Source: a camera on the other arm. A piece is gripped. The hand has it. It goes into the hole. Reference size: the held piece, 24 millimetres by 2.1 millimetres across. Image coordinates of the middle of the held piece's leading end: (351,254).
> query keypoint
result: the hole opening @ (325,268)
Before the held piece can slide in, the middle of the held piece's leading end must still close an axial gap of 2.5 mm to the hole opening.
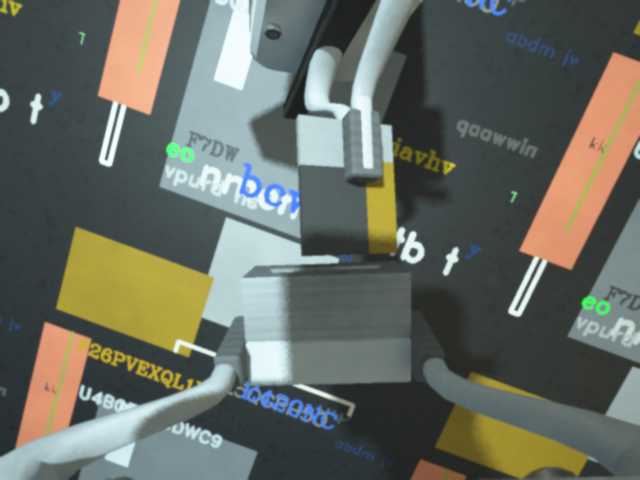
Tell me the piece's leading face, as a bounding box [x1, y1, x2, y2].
[301, 252, 397, 256]
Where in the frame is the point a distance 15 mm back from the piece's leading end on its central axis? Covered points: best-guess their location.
(348,191)
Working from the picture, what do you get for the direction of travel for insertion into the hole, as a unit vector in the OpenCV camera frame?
[0.04, 0.99, 0.11]
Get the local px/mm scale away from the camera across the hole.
1.0
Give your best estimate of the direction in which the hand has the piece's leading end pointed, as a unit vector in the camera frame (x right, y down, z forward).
[0.04, 1.00, -0.05]
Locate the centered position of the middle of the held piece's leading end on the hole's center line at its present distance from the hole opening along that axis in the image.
(325,258)
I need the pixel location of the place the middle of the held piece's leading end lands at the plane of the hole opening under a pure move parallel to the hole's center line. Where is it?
(351,265)
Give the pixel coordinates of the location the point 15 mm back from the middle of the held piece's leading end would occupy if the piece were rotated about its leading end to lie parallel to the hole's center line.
(349,190)
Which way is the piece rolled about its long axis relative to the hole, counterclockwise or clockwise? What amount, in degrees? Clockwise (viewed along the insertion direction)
counterclockwise, 20 degrees
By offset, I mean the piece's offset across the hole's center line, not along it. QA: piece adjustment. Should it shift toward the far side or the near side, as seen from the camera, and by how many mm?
Near side, 4 mm
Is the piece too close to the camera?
No.
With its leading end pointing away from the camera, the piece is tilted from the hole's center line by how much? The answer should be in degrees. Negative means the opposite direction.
-9
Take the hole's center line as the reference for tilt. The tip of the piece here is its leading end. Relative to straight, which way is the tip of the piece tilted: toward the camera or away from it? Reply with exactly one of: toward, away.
toward
